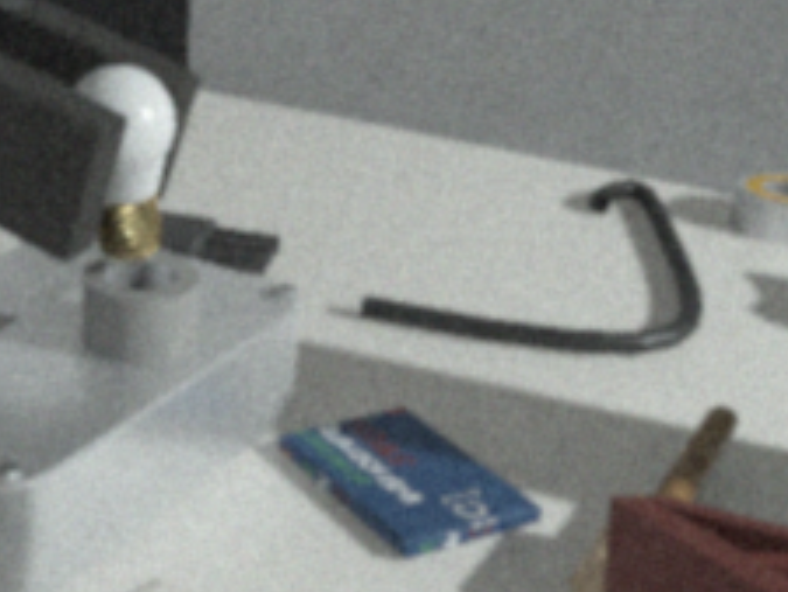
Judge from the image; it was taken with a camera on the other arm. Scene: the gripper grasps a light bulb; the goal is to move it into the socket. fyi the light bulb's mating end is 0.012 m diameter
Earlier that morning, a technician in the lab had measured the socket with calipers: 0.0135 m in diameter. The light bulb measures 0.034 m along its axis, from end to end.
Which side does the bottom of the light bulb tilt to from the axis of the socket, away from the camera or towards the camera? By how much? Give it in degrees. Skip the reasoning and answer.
Away, 8°
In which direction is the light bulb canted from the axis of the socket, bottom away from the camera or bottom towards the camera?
Away
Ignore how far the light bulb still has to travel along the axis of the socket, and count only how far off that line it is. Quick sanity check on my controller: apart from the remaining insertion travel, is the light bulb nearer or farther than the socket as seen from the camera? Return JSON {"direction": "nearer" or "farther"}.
{"direction": "farther"}
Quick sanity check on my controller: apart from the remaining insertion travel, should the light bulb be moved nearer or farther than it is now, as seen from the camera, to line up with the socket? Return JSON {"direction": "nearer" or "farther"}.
{"direction": "nearer"}
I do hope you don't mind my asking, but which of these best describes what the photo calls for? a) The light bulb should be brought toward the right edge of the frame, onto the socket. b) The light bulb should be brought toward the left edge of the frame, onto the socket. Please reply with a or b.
a
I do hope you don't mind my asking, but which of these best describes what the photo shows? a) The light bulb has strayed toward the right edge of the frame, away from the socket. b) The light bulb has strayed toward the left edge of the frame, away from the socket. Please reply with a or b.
b
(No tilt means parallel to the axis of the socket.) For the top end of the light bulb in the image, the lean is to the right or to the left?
left
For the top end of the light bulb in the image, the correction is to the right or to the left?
right
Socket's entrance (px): (141, 275)
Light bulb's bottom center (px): (129, 245)
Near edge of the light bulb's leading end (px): (129, 261)
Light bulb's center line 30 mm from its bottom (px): (116, 93)
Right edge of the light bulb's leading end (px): (160, 243)
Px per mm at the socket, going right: 5.4
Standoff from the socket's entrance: 5 mm
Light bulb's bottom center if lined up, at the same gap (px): (141, 251)
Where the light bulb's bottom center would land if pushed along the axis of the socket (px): (129, 270)
